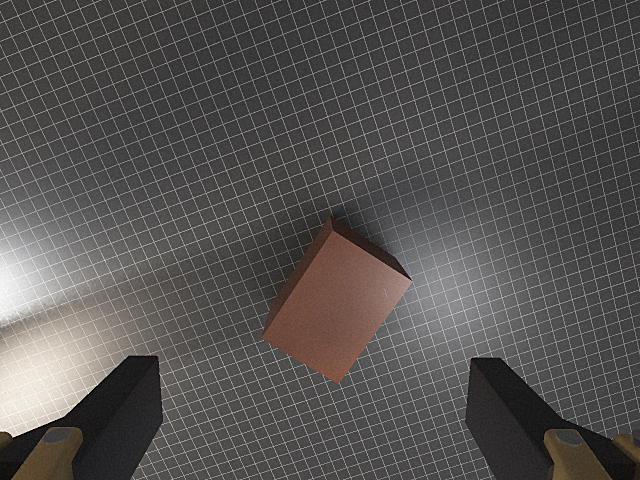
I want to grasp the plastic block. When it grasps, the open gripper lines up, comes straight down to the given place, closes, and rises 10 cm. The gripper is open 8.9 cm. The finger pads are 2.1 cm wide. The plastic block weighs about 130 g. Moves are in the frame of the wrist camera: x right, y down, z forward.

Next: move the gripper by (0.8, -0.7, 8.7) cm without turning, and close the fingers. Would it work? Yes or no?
No

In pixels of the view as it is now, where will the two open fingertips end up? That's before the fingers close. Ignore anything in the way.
(242, 313) and (422, 315)

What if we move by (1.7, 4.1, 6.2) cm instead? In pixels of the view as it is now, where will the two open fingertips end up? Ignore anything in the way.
(252, 433) and (456, 434)

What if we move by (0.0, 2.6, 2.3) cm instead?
(185, 442) and (444, 443)

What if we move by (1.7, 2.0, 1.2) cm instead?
(227, 440) and (507, 441)
